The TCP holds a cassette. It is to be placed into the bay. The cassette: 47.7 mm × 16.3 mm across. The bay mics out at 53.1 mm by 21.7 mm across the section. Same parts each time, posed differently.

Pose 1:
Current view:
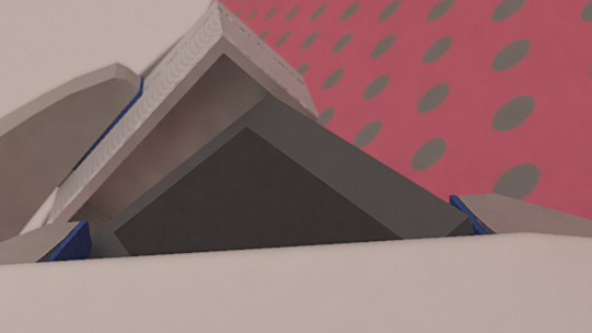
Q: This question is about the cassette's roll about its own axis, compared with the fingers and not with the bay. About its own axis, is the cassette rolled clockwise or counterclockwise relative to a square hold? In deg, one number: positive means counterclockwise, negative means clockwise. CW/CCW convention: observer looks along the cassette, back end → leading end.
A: 21

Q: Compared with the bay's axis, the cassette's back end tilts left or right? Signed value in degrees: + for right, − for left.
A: 25

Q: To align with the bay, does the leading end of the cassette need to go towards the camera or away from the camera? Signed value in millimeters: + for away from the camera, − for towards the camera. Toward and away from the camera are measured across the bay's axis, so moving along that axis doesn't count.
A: 2.2

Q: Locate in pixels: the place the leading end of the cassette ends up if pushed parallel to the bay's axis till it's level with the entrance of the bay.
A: (188, 164)

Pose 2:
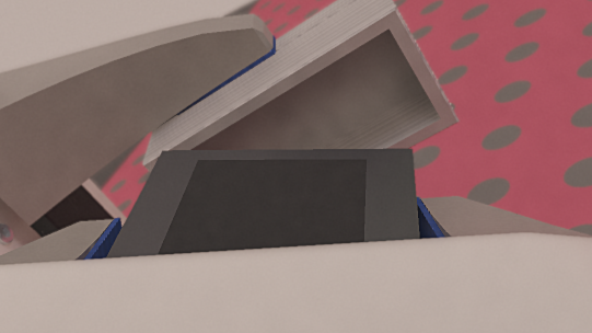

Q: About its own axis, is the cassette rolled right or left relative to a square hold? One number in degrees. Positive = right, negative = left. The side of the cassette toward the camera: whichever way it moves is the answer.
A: 0

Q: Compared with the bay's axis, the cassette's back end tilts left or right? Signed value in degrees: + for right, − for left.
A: -8

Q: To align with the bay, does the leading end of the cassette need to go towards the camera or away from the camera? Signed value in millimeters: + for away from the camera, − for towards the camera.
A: -4.6

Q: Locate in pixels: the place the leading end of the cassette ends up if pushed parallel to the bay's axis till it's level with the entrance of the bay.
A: (285, 164)

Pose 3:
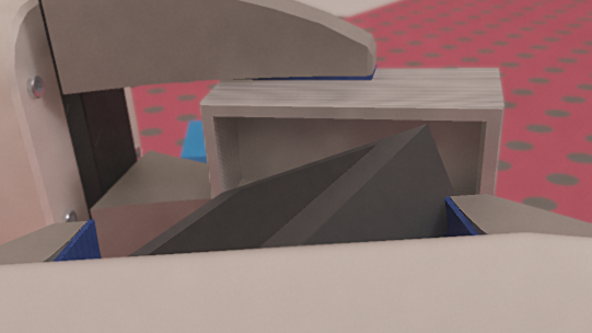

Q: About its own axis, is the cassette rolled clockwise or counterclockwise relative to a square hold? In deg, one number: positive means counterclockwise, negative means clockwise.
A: 22

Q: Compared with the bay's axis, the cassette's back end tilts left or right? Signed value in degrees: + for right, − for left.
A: -15

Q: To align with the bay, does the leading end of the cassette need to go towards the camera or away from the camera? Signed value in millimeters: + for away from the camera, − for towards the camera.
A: -3.2

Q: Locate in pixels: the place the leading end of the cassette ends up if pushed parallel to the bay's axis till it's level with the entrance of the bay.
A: (337, 181)

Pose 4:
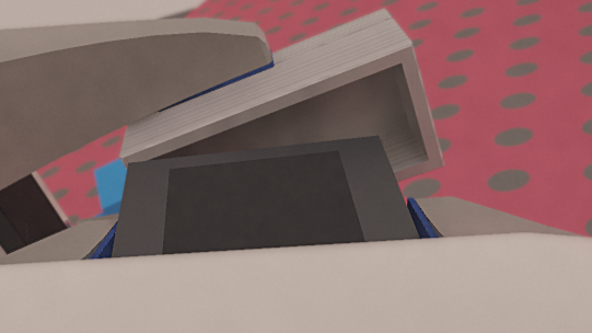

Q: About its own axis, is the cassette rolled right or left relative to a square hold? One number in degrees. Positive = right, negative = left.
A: 0

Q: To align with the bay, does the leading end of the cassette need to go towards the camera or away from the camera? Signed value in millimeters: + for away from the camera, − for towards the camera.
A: -2.6

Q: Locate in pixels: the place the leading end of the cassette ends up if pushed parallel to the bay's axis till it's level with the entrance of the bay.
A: (255, 178)

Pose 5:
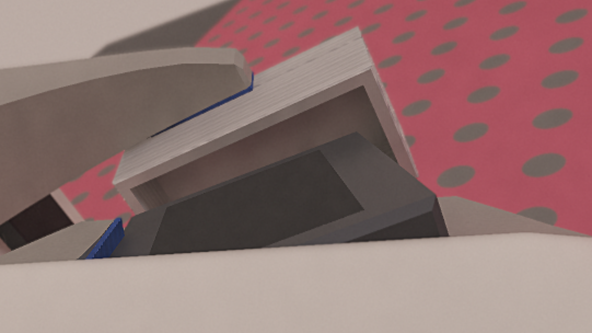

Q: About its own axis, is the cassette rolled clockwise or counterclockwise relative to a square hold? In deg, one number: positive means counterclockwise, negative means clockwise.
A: 16

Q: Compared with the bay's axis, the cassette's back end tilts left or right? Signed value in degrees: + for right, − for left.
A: 3

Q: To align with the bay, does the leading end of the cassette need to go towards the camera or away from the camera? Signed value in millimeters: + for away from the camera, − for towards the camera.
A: -2.4

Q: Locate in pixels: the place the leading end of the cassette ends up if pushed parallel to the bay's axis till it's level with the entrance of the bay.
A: (256, 190)

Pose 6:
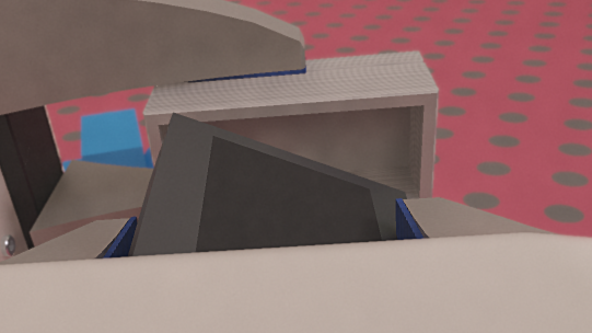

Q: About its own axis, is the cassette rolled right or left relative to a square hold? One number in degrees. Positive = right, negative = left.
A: 26

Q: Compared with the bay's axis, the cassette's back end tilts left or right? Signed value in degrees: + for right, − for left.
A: 1

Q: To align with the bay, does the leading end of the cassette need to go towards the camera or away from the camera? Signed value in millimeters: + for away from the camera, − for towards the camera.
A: -0.1

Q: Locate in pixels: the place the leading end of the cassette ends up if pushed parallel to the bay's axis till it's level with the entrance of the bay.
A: (276, 163)

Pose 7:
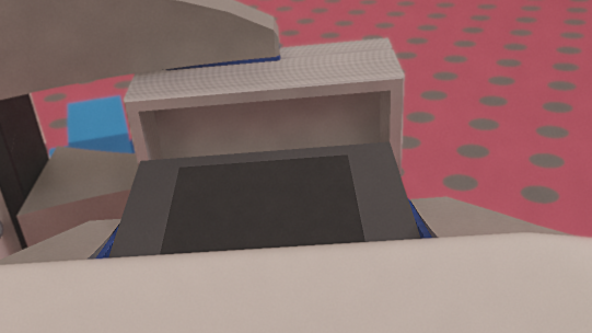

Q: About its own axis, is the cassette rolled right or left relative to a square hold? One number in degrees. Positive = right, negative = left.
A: 0

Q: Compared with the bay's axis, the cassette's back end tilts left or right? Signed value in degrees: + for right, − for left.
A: 0

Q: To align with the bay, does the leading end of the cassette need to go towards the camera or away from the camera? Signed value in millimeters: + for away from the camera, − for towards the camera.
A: 0.0

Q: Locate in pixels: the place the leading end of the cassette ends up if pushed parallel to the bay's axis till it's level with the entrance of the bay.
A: (266, 146)

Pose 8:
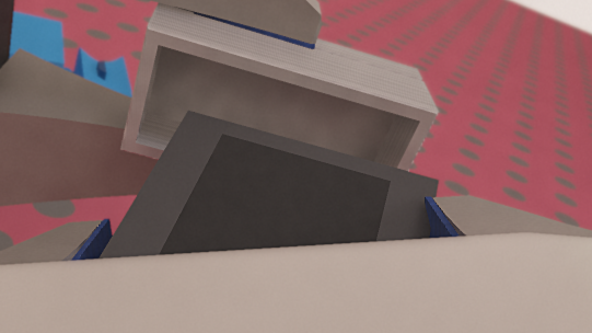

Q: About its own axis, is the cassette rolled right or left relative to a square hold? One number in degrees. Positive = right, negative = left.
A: 11

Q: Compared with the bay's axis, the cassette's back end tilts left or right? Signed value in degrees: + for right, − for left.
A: -17

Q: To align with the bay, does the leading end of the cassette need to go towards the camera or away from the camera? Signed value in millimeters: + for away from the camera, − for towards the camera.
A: -4.5

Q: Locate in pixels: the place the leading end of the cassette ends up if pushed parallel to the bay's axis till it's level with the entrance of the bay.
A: (302, 150)
